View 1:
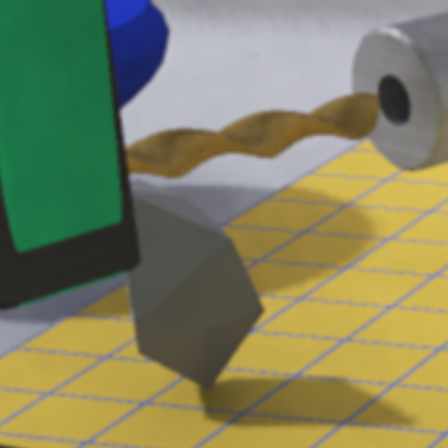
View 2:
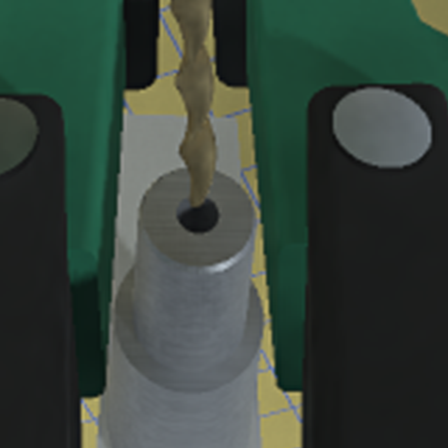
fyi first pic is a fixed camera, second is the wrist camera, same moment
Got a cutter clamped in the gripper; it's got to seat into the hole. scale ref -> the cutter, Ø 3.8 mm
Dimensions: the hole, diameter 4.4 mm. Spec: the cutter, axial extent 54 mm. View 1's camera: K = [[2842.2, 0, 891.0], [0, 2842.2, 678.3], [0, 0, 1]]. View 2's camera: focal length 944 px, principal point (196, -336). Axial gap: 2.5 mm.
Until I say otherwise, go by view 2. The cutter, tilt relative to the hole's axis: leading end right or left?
Right
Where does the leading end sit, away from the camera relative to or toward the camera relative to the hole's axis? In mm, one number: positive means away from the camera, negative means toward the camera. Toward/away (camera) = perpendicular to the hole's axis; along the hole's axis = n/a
1
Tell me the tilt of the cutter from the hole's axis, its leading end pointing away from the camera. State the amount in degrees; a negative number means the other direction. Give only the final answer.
5
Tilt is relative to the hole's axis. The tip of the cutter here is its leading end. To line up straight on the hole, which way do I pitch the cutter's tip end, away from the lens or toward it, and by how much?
Toward the lens, 5°
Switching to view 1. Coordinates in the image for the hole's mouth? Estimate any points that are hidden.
(394, 100)
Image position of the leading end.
(371, 113)
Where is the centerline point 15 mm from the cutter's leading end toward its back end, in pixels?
(233, 141)
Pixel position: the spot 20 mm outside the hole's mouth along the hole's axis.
(195, 152)
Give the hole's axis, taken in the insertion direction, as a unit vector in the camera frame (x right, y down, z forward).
[0.68, -0.34, 0.65]
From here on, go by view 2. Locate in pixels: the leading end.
(199, 191)
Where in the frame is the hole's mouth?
(197, 214)
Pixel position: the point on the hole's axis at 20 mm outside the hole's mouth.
(211, 59)
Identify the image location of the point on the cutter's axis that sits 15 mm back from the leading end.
(194, 85)
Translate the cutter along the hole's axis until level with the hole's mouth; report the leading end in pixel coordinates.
(197, 208)
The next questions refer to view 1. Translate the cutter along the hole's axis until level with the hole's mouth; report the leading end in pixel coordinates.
(394, 107)
